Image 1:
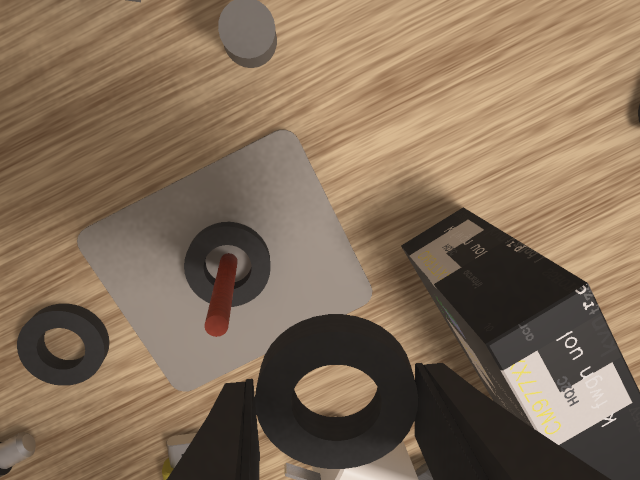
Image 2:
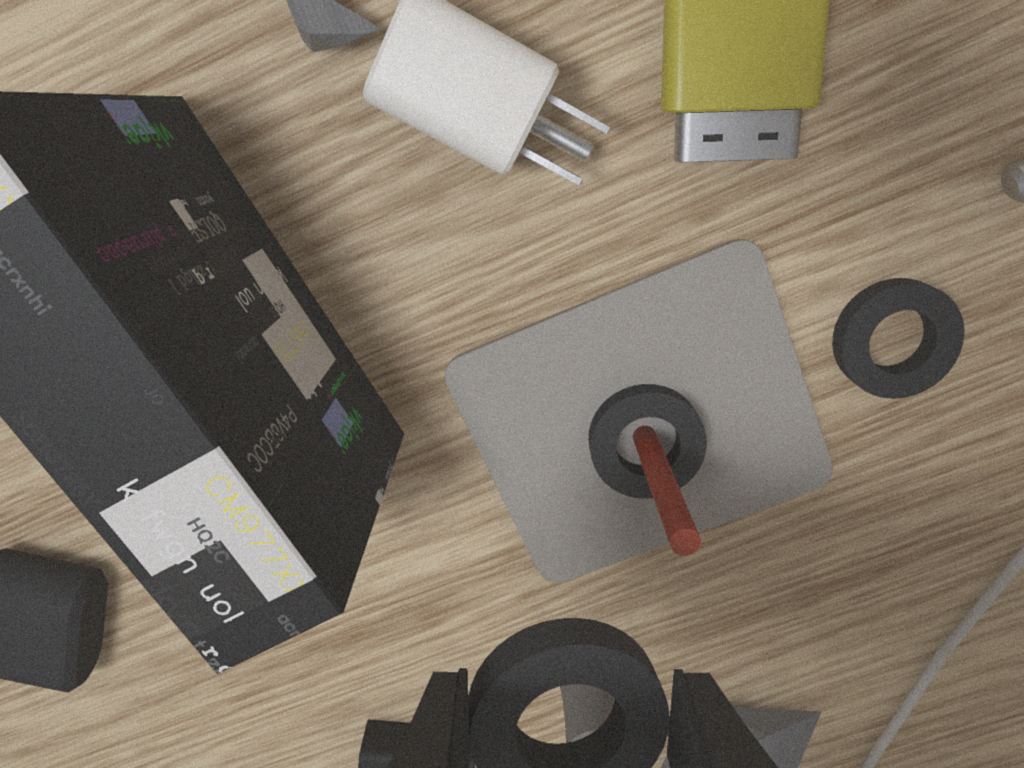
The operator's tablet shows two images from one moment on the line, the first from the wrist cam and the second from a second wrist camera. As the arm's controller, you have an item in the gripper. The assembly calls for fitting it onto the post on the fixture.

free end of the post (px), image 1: (216, 326)
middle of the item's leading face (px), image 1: (335, 381)
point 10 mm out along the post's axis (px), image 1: (213, 342)
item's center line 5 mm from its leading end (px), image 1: (336, 396)
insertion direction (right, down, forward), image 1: [-0.10, -0.28, 0.95]
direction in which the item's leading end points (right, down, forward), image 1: [0.01, -0.33, 0.94]
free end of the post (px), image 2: (685, 542)
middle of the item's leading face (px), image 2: (563, 699)
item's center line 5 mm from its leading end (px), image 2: (568, 720)
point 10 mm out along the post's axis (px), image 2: (695, 568)
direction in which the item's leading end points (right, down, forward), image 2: [-0.11, -0.30, 0.95]
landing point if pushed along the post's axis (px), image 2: (552, 561)
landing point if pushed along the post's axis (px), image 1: (316, 302)
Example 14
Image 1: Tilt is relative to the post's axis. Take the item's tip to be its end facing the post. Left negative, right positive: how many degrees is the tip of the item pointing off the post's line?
7°
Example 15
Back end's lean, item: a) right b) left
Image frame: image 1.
b
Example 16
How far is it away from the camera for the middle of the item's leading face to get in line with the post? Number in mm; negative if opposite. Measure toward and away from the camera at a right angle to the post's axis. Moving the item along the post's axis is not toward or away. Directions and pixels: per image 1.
6.5
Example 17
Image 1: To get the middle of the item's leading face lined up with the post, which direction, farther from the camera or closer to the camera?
farther
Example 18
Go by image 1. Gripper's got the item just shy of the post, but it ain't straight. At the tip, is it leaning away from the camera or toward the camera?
Toward
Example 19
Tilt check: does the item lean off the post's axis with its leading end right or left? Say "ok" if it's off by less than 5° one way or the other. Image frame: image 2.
left
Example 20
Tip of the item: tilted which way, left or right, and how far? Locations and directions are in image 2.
7° to the left
